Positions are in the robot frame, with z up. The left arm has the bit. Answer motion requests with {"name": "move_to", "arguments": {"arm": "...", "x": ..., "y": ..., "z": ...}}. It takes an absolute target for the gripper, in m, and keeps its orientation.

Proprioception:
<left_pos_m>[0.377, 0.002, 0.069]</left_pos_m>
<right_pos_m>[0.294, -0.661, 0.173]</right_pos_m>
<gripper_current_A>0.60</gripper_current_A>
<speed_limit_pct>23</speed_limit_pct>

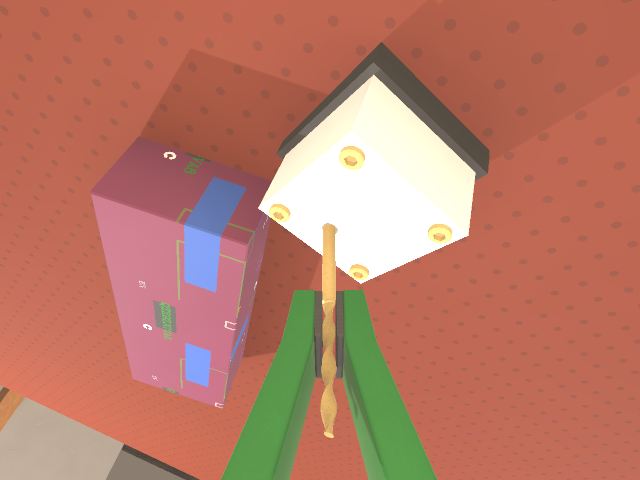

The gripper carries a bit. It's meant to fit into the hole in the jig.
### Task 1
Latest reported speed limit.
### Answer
23%
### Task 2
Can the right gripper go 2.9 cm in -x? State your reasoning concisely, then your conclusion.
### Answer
Now at [0.294, -0.661, 0.173]
Move by [-0.029, 0.000, 0.000]
x: 0.294 - 0.029 = 0.265
y: -0.661 + 0.000 = -0.661
z: 0.173 + 0.000 = 0.173
Final answer: {"name": "move_to", "arguments": {"arm": "right", "x": 0.265, "y": -0.661, "z": 0.173}}
